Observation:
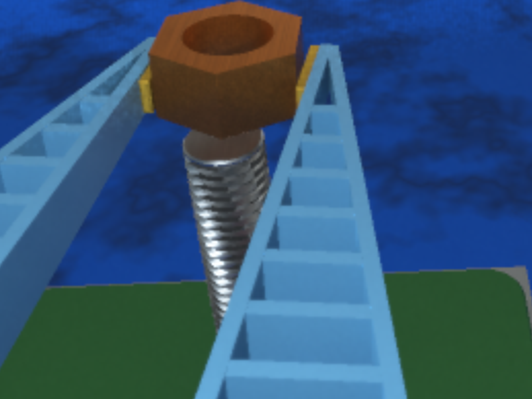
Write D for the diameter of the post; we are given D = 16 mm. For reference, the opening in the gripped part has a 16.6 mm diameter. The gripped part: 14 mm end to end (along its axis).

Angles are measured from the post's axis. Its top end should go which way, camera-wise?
Toward the camera.
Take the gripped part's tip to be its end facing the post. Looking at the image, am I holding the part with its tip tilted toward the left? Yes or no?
Yes
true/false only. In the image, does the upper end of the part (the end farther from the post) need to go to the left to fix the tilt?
true
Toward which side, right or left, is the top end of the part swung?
right
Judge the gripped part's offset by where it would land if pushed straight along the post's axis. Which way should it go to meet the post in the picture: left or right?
Left
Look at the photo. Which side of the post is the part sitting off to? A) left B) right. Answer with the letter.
B
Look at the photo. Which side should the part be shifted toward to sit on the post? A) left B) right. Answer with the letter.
A
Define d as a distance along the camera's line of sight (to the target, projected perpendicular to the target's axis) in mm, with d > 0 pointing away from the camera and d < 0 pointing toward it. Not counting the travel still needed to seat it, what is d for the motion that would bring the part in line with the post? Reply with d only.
-3
